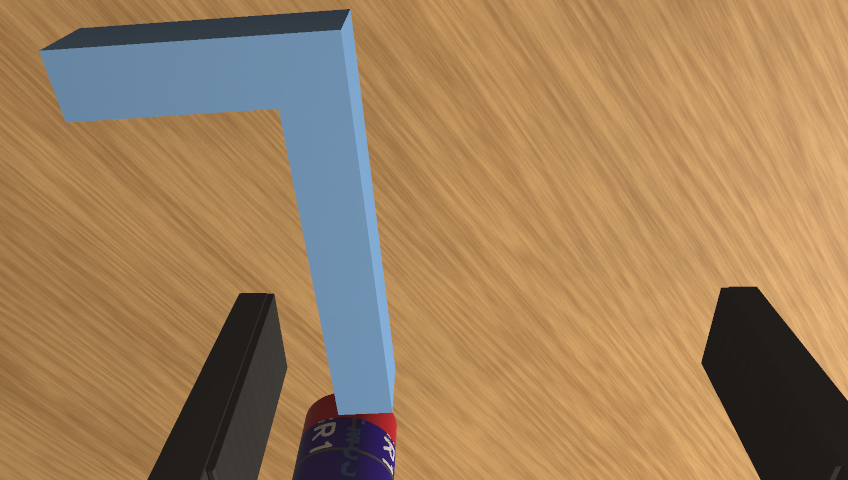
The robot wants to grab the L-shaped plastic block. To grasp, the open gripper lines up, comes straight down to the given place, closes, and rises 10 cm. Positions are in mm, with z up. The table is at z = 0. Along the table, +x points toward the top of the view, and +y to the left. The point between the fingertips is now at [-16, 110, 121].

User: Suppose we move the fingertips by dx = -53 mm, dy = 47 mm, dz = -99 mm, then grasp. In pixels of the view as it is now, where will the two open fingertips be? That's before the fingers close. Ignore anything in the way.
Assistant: [220, 266] and [438, 263]

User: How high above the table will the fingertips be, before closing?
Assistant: 22 mm

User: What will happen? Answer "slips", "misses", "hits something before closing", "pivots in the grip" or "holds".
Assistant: holds
